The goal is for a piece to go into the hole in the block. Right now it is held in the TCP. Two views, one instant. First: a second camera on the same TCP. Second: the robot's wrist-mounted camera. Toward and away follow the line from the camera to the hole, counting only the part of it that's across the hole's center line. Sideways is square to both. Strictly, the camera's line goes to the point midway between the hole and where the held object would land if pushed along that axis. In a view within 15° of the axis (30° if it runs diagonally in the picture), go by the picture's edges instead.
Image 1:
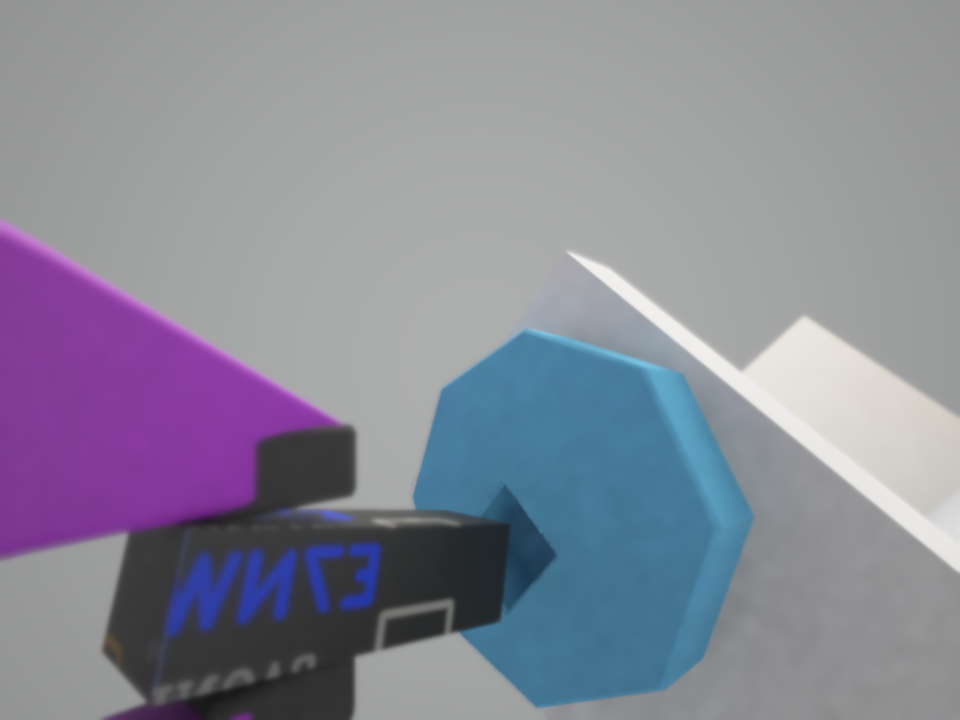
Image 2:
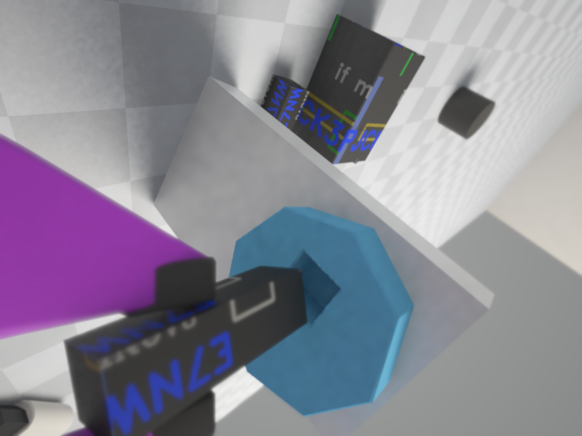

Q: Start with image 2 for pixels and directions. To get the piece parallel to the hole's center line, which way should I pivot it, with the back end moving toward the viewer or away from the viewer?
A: toward
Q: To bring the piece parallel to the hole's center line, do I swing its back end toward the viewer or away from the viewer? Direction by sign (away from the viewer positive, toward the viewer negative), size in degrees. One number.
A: -5
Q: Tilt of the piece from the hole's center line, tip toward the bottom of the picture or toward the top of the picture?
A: up
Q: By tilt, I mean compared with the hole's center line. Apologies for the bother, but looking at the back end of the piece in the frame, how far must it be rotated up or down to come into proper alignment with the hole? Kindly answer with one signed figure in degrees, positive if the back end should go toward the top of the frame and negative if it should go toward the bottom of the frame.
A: +6°
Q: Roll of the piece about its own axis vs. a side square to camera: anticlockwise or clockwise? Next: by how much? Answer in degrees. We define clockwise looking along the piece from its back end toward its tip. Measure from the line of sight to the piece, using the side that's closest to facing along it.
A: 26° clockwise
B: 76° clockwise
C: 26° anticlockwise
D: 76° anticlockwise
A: A
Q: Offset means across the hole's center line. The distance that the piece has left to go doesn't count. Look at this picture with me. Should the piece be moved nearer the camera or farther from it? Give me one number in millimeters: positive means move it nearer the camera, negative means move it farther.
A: +0.8 mm
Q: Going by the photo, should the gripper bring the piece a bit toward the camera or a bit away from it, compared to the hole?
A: A bit toward the camera, 0.8 mm.
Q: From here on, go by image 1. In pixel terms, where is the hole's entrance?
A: (504, 547)
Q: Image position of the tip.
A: (470, 562)
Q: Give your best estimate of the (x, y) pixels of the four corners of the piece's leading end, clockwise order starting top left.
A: (444, 509), (510, 523), (500, 622), (434, 597)
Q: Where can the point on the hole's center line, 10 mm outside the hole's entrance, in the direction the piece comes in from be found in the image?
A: (457, 559)
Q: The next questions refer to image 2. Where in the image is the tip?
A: (283, 292)
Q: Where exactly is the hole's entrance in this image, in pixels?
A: (306, 288)
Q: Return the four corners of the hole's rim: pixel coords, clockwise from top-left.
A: (303, 251), (339, 289), (310, 325), (277, 287)
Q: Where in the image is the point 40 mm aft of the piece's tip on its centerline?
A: (96, 389)
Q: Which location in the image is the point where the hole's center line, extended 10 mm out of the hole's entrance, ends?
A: (282, 296)
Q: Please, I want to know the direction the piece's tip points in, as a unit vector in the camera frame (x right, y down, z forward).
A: [0.61, -0.14, 0.78]
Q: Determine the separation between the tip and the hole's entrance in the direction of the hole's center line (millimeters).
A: 8.4 mm
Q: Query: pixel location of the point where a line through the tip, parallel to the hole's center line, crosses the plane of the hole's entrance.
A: (303, 286)
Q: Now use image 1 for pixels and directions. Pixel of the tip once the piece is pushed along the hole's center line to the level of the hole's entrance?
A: (509, 551)
